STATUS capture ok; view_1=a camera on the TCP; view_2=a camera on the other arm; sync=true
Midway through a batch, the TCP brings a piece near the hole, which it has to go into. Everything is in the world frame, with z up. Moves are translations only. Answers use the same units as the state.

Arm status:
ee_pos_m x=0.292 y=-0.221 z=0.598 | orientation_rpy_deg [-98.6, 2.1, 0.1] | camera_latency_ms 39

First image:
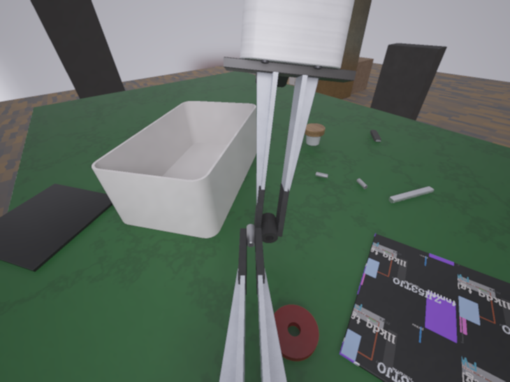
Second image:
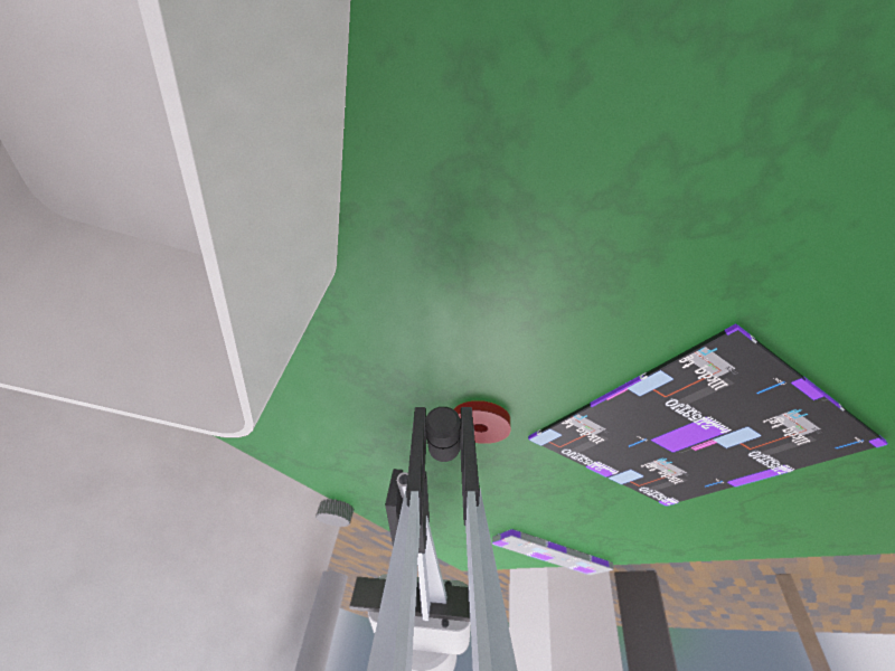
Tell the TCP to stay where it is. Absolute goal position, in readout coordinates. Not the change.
x=0.292 y=-0.221 z=0.598
